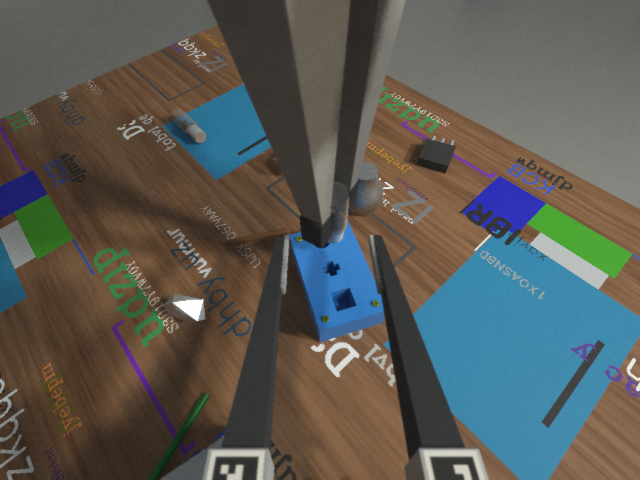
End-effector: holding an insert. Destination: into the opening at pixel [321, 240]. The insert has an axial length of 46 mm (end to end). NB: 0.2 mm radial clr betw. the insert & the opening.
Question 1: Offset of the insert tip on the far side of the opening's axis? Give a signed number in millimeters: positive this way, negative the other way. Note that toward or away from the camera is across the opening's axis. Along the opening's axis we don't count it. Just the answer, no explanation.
-11.3
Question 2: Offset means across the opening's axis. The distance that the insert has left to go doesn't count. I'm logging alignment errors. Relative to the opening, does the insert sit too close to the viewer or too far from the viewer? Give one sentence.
It sits too close to the viewer.
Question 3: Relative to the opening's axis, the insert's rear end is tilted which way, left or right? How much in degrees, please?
0°
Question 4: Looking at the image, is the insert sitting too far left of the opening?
No
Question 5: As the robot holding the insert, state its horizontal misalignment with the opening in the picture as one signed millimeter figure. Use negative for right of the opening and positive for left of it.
-7.5 mm
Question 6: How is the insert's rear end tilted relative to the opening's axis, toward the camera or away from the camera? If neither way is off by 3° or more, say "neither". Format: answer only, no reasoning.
toward
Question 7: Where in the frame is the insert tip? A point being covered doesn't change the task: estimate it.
x=333, y=234
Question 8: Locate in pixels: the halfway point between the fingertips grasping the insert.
x=329, y=220
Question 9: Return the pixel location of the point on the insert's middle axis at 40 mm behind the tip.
x=334, y=199
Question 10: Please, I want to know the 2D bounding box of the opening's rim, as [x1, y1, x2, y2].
[312, 233, 330, 248]
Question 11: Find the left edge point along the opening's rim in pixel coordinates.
x=312, y=240
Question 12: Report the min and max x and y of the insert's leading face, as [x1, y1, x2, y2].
[323, 226, 342, 243]
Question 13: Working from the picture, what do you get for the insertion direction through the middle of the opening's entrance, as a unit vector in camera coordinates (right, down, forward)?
[0.04, 0.53, 0.85]
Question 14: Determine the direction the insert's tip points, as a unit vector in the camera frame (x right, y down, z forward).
[0.05, 0.38, 0.92]
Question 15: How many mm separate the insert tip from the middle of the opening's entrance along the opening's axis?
24.0 mm
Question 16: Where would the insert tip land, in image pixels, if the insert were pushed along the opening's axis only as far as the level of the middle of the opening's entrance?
x=332, y=255
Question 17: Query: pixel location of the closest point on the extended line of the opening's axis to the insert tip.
x=320, y=219
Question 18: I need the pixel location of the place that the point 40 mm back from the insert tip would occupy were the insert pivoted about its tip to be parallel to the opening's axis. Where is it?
x=334, y=188
